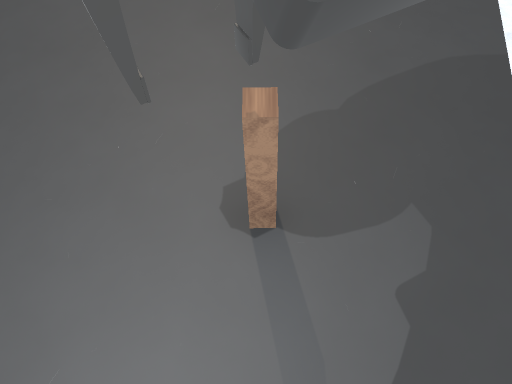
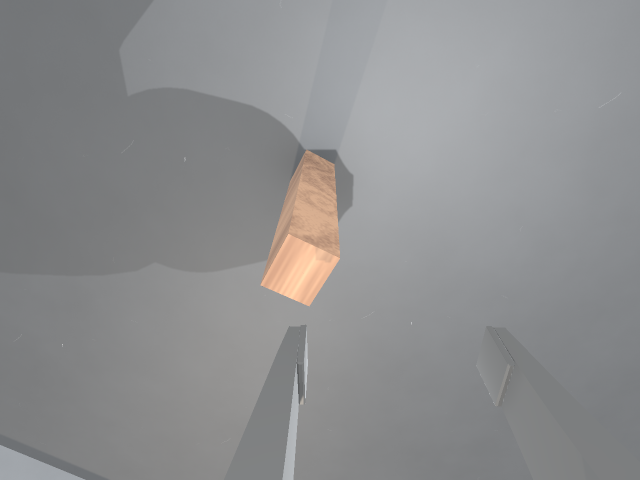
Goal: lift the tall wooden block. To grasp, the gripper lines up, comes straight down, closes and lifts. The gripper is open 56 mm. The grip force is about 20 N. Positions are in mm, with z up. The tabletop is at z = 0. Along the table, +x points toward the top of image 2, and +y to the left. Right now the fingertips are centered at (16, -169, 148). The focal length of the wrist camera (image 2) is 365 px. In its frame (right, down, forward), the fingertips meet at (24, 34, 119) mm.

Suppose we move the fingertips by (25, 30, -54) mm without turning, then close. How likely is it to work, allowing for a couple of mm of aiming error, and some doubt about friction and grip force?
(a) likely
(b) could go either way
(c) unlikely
b
